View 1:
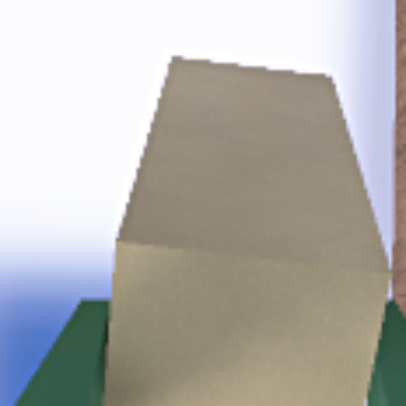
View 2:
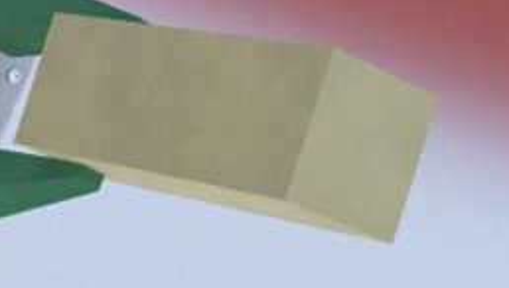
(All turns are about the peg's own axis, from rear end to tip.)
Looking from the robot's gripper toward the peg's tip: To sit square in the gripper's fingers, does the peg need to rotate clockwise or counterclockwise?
Counterclockwise
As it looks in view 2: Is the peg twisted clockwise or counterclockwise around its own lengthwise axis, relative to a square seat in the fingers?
Counterclockwise
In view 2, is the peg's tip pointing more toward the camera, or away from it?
Toward
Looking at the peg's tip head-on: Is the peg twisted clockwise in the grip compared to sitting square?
No
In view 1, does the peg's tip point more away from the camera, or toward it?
Away
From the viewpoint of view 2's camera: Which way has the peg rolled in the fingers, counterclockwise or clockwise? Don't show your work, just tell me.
Counterclockwise
